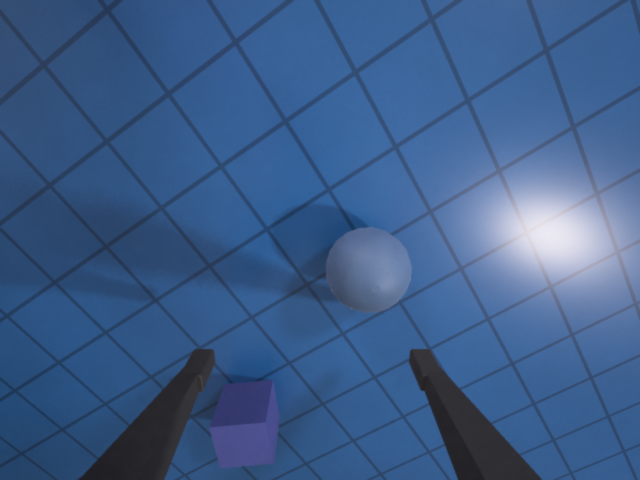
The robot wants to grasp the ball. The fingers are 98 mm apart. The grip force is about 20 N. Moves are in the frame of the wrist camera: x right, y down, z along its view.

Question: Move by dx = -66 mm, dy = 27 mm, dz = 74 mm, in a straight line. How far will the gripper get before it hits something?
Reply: About 72 mm

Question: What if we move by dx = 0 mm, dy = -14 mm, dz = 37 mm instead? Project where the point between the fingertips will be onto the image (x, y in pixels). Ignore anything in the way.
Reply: (314, 312)

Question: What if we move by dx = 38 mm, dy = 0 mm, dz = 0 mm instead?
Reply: (387, 356)

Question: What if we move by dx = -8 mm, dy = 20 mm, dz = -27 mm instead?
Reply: (292, 428)
